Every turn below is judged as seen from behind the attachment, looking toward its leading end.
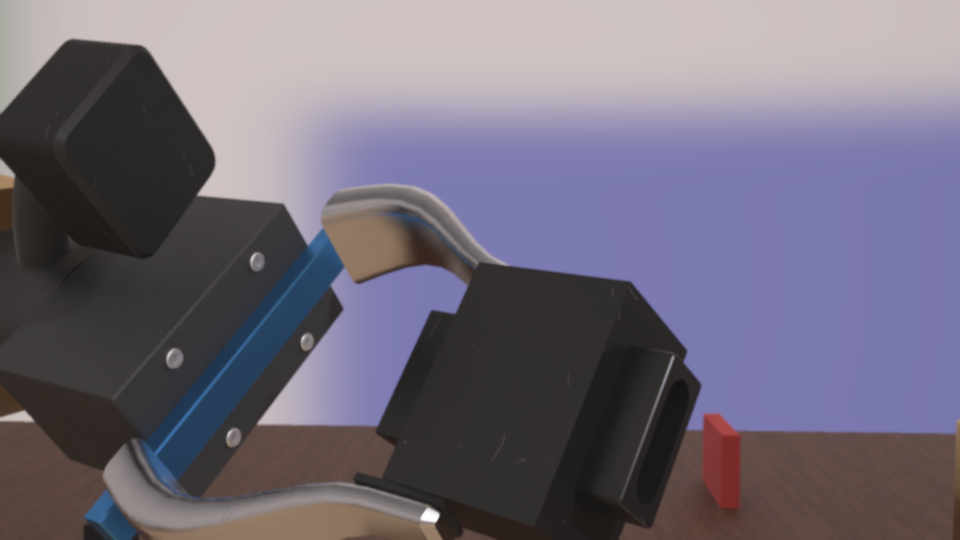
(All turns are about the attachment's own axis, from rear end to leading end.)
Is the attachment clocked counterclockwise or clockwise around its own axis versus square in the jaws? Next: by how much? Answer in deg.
17° clockwise

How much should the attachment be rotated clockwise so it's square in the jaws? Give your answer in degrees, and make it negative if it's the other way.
-17
